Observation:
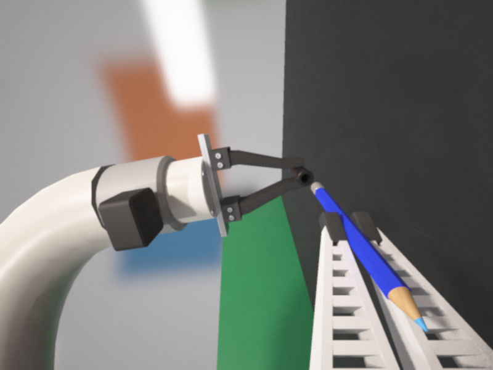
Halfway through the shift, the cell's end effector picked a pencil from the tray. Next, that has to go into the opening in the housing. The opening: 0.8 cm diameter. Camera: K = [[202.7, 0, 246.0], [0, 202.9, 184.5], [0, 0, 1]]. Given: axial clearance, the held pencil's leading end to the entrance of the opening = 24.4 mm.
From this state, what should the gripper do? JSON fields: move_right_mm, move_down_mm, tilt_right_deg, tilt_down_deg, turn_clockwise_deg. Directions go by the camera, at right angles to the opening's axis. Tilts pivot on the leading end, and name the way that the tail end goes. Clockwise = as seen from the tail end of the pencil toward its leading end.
{"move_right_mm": 0.0, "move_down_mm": 0.1, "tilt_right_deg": 1, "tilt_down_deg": -7, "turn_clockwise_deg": 0}
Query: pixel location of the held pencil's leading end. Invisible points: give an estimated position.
[315, 186]
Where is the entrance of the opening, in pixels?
[305, 178]
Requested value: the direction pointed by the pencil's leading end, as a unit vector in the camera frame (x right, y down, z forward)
[0.01, -0.39, 0.92]
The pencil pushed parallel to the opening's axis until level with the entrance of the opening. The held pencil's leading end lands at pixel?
[305, 178]
